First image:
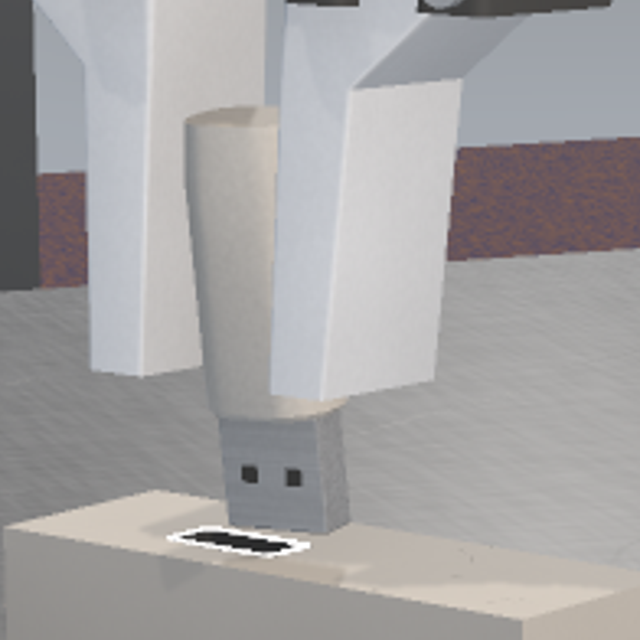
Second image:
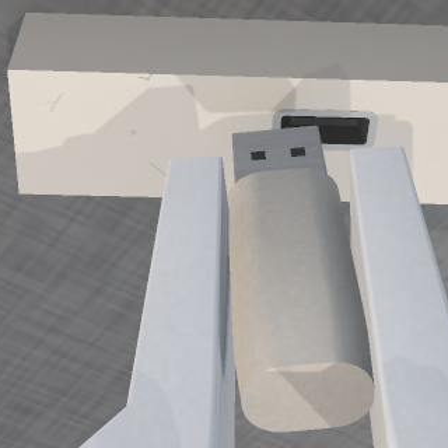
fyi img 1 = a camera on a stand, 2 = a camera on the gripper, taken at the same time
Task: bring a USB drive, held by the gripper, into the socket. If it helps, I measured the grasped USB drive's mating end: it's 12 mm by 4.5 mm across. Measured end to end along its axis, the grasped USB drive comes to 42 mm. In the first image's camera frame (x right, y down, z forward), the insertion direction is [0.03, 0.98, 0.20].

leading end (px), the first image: (289, 524)
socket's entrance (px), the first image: (238, 542)
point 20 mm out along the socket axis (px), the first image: (234, 346)
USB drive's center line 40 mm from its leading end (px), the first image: (251, 132)
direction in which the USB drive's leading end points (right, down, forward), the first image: [0.11, 0.96, 0.25]
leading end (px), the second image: (275, 141)
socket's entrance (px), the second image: (324, 130)
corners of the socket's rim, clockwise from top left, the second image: (281, 115), (370, 117), (366, 144), (279, 142)
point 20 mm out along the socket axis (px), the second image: (339, 239)
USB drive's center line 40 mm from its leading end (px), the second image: (306, 384)
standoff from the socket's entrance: 2.7 mm
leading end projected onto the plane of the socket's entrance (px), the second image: (274, 128)
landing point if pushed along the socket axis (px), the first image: (290, 551)
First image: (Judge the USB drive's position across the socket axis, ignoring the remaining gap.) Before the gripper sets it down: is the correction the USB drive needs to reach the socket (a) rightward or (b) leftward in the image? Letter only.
b
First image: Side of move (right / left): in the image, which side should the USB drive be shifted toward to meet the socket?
Left
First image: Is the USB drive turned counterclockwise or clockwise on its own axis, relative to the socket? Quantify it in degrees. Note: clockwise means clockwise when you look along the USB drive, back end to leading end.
counterclockwise, 7°
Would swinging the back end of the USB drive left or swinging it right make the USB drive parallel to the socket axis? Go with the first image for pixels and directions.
right
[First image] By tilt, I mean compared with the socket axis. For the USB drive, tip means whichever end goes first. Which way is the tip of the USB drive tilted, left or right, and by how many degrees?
Right, 4 degrees
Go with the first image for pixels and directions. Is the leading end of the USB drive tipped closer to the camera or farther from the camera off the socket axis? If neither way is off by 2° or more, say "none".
farther
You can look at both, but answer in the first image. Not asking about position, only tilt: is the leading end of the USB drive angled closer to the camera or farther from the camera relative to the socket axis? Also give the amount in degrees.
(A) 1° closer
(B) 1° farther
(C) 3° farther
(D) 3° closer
C
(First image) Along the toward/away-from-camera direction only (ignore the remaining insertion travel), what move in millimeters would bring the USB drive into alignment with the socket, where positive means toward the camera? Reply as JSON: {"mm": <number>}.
{"mm": -4.8}
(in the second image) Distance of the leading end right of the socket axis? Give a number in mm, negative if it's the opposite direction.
-6.9
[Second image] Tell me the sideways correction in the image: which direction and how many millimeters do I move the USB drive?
Right, 6.9 mm
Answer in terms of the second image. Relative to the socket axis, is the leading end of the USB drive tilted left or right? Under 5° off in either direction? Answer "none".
none
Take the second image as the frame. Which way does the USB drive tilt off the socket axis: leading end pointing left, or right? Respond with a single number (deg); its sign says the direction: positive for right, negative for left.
-2
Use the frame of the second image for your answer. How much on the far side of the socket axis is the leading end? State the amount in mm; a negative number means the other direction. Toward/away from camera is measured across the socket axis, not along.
-1.2
